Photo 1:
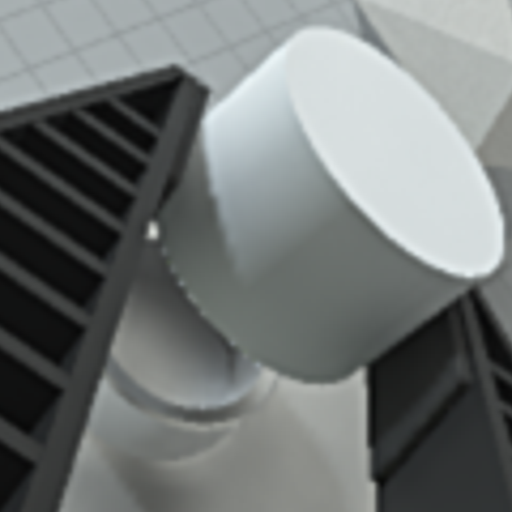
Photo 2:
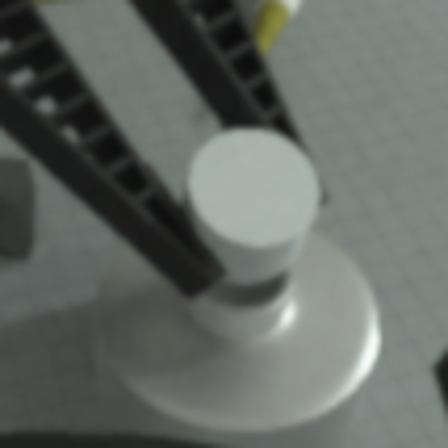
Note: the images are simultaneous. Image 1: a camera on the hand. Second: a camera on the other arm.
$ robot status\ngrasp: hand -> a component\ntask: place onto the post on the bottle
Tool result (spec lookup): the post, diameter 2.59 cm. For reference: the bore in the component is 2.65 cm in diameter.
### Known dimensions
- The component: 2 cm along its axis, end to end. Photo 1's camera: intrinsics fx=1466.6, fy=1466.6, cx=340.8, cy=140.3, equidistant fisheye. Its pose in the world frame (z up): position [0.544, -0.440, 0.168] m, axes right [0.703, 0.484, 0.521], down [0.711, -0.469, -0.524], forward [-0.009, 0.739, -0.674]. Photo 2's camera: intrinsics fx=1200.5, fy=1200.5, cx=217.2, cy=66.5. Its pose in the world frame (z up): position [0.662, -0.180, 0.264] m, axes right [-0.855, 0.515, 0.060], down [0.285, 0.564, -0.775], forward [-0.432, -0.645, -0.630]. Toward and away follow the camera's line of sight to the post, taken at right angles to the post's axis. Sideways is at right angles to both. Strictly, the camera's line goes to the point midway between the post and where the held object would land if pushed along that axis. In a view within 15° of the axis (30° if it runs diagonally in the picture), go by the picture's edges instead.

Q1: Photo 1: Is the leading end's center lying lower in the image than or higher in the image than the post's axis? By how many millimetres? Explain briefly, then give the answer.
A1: Leading end at [262, 261], post at [183, 320]
Gap along the axis ≈ 16.6 mm
Pushed straight on, it lands at [190, 331]
Its miss has a component of 12.1 px toward the bottom of the picture
Scale that way ≈ 9.02 px/mm
Offset = 12.1 / 9.02 = 1.3 mm
So: 1.3 mm lower
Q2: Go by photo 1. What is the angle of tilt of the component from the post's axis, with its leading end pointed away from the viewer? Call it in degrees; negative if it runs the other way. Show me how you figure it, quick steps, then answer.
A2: Leading end at [262, 261]
10 mm back along its center line: [328, 206]
If it were straight, that would be at [311, 214]
The difference has a component of 20.5 px away from the viewer
At about 7.16 px/mm, that's 20.5 / 7.16 = 2.9 mm
Its tail end leans asin(2.9 / 10) = 17° that way, so its leading end points toward the viewer
So: -17
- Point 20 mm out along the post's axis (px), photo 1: [271, 234]
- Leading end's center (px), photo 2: [240, 226]
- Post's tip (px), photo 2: [240, 272]
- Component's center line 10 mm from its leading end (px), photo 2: [247, 206]
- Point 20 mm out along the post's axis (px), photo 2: [247, 215]
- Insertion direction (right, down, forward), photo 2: [-0.06, 0.77, 0.63]
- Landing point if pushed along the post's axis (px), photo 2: [235, 272]
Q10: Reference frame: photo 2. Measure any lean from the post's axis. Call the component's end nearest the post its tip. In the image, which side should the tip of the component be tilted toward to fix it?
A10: Right
